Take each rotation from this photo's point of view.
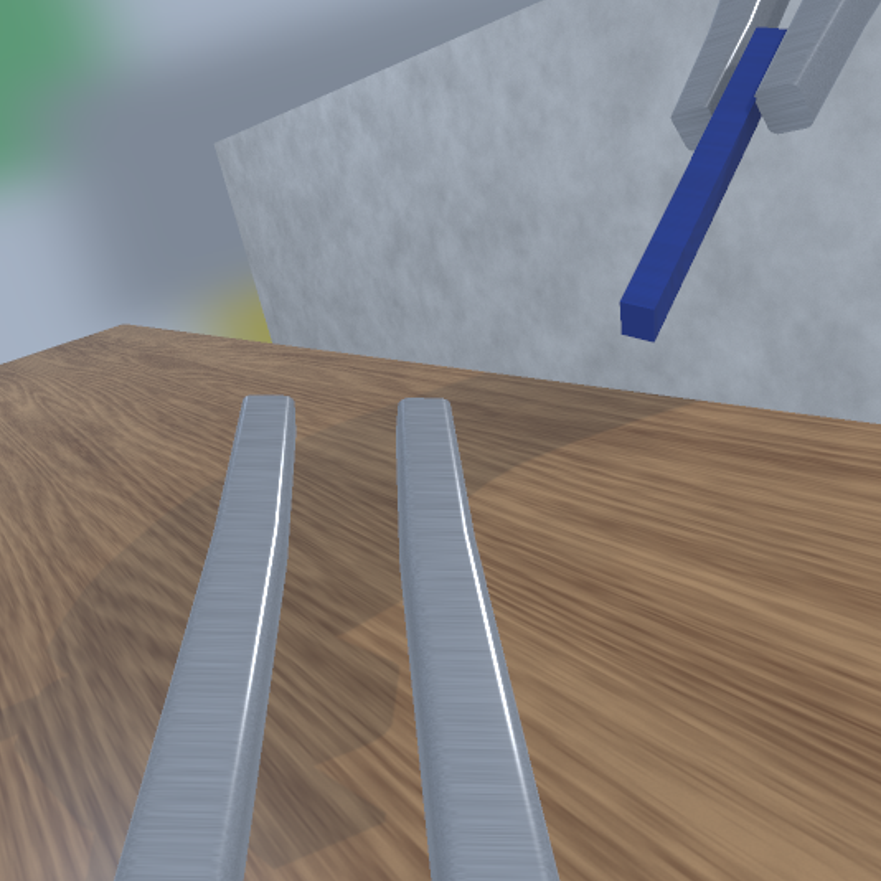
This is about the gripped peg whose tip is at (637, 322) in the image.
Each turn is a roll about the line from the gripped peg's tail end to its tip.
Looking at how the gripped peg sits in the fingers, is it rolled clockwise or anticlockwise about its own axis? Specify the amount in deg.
26° clockwise
